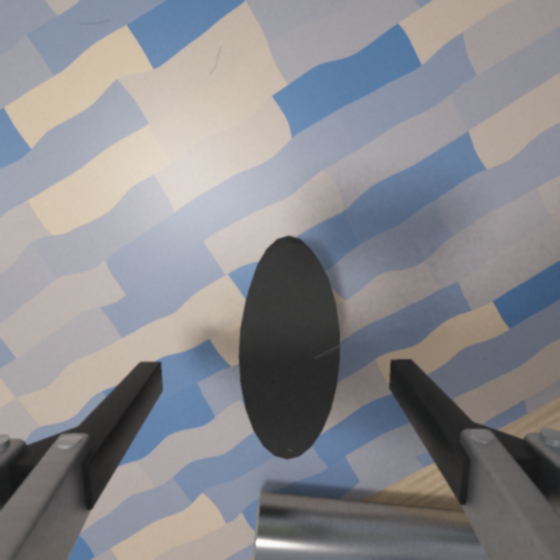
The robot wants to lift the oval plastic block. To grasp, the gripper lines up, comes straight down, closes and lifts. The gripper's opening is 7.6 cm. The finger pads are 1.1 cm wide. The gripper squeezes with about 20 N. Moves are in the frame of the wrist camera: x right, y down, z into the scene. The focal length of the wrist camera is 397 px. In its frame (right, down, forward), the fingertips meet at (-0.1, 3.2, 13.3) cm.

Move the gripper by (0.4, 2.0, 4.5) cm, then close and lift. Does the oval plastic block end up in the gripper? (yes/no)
yes

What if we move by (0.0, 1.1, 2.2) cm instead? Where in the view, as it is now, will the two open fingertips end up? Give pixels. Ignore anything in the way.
(178, 390) and (374, 388)

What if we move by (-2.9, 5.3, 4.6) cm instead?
(128, 469) and (297, 467)

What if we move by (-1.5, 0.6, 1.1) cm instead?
(129, 386) and (340, 384)

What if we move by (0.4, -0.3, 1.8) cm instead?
(187, 358) and (388, 356)

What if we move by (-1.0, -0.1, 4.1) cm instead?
(166, 352) and (340, 350)

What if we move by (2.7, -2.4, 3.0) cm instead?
(250, 299) and (436, 297)

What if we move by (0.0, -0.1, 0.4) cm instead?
(165, 371) and (386, 369)
